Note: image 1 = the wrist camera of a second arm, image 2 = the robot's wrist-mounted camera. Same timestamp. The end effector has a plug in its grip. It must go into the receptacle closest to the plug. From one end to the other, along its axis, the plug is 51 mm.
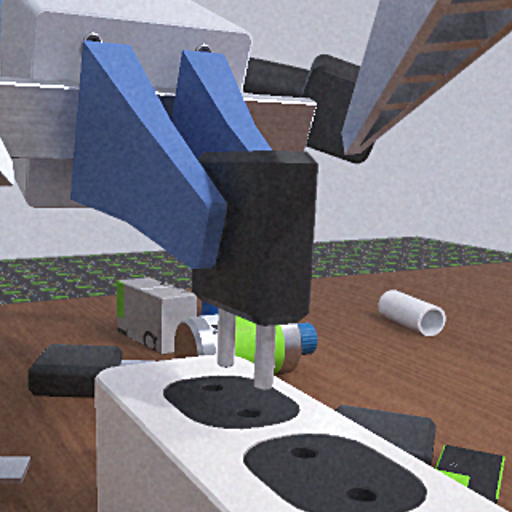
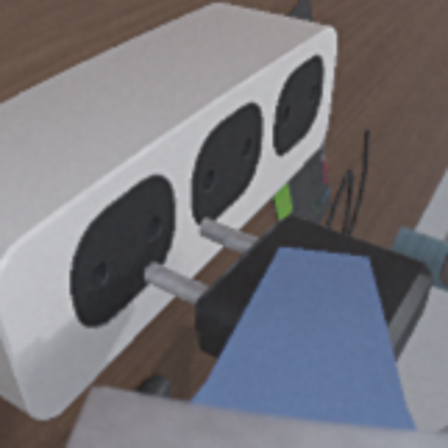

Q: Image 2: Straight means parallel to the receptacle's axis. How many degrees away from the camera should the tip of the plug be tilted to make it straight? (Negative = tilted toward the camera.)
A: -2°
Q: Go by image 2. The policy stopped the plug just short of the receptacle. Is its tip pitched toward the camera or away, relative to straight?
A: Its tip is pitched away from the camera.
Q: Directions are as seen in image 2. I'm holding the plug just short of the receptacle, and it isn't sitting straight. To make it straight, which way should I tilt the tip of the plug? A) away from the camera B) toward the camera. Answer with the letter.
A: B
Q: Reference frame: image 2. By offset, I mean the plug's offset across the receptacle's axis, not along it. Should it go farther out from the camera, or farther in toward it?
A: Farther in toward the camera, 5 mm.
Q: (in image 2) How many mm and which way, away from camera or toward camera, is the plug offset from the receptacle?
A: 5 mm away from the camera.
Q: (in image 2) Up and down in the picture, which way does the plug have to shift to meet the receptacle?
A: Down
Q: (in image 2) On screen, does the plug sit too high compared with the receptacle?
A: Yes
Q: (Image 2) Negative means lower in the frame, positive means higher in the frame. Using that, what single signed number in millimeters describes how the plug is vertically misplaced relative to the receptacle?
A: +5 mm
